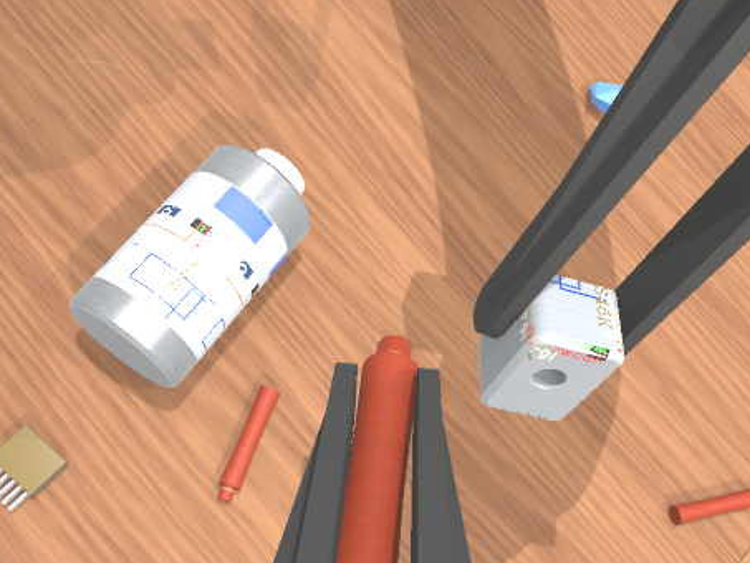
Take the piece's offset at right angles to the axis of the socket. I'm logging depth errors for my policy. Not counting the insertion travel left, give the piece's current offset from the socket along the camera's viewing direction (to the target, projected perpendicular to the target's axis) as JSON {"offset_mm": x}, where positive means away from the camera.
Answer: {"offset_mm": -19.5}
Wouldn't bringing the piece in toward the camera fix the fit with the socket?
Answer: No
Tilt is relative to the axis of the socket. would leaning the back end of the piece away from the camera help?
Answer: yes
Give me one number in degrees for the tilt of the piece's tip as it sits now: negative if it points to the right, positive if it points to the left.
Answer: -2°
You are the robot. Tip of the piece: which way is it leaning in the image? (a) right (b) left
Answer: a
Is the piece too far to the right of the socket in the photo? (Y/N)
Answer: N
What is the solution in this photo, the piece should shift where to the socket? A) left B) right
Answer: B
